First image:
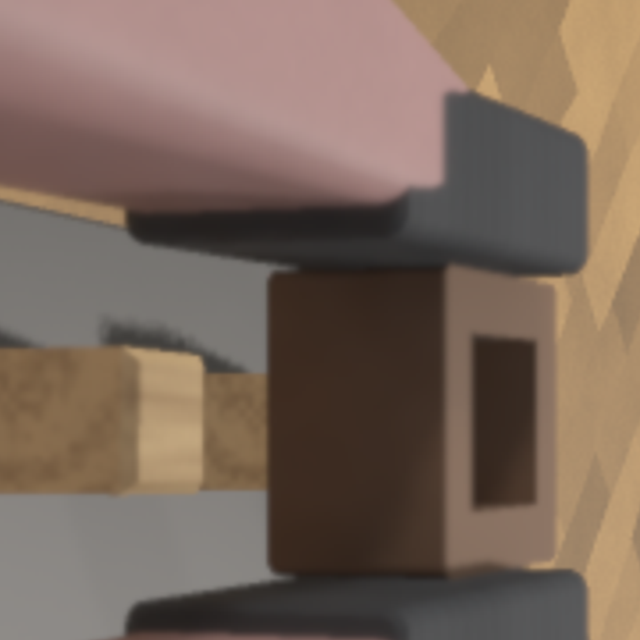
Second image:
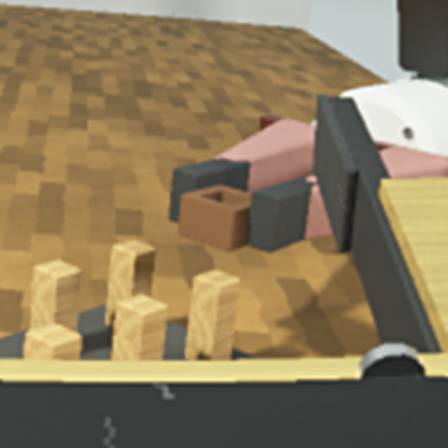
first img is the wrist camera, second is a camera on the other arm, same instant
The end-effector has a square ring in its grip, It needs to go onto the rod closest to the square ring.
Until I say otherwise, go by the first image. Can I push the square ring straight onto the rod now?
Yes. It's lined up and straight, so push it straight on.
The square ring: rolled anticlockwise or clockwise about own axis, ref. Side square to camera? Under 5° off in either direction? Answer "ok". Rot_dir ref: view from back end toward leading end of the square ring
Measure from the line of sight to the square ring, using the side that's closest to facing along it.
ok
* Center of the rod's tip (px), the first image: (172, 422)
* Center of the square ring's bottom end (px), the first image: (335, 422)
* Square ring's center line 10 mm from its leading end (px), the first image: (462, 422)
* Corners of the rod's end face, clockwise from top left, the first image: (140, 360), (203, 367), (201, 481), (138, 481)
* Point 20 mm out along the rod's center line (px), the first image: (417, 422)
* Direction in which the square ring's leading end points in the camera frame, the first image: [-0.96, 0.00, 0.29]
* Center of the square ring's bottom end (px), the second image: (222, 237)
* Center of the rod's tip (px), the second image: (217, 276)
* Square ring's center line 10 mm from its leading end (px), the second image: (225, 207)
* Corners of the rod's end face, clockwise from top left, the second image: (198, 275), (215, 269), (236, 277), (219, 283)
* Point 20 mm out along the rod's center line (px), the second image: (224, 217)
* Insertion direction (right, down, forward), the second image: [-0.09, 0.98, 0.18]
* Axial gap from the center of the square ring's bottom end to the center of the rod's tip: 13.5 mm
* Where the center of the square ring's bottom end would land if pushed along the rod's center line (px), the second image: (217, 276)
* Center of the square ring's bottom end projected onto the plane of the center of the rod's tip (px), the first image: (171, 422)
